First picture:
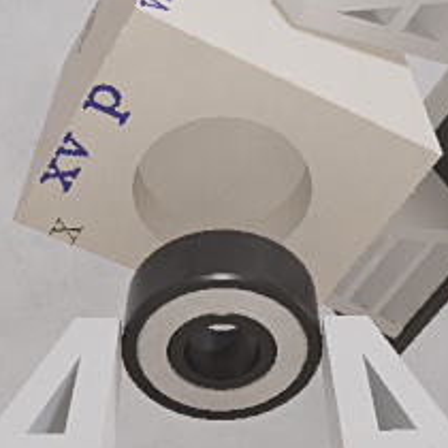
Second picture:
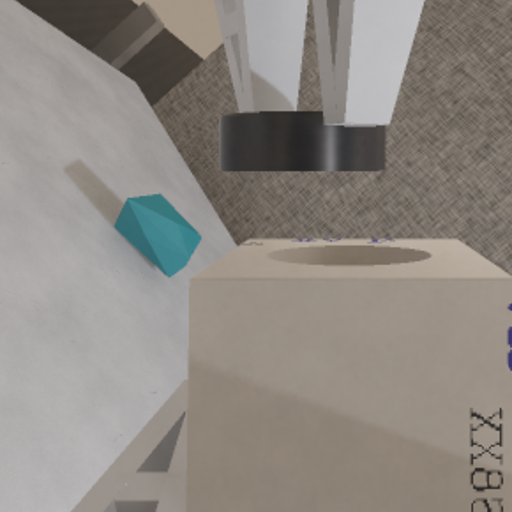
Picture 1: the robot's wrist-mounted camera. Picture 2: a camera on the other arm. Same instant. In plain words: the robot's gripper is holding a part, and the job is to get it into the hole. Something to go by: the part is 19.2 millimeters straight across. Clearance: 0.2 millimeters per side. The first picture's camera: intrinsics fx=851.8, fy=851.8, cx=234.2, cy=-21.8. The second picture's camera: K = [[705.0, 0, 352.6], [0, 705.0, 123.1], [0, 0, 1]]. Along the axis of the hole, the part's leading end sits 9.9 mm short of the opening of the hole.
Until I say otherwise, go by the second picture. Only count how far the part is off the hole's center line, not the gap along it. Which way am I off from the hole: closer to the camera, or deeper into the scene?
Closer to the camera.
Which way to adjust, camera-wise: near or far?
Far.
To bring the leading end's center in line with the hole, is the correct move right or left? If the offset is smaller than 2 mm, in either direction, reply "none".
Right
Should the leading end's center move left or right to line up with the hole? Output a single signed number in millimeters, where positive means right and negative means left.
5
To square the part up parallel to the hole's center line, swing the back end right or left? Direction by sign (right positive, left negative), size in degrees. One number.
0.0
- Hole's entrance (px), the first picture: (222, 191)
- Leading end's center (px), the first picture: (221, 303)
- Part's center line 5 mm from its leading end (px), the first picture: (222, 343)
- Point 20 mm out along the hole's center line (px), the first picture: (222, 339)
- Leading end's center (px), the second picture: (303, 170)
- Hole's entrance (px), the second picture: (349, 254)
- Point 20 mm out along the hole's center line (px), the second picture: (349, 87)
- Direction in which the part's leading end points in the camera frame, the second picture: [0.00, 1.00, -0.06]
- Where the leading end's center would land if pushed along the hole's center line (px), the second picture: (302, 257)
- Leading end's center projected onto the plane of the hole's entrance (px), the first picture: (221, 235)
